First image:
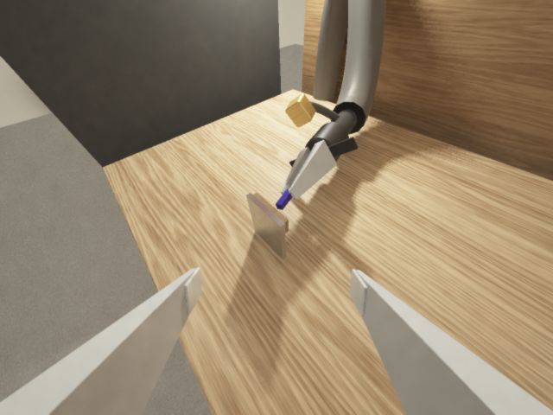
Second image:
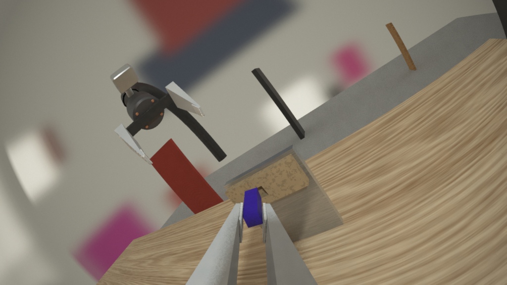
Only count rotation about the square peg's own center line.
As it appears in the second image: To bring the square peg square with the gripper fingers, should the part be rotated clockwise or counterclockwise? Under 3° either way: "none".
Clockwise
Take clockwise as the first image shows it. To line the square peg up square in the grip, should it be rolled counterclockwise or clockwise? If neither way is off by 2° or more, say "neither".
Counterclockwise
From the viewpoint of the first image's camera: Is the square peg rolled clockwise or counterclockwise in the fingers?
Clockwise
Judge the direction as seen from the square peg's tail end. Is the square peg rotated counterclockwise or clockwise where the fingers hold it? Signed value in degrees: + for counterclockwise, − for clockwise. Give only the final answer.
21
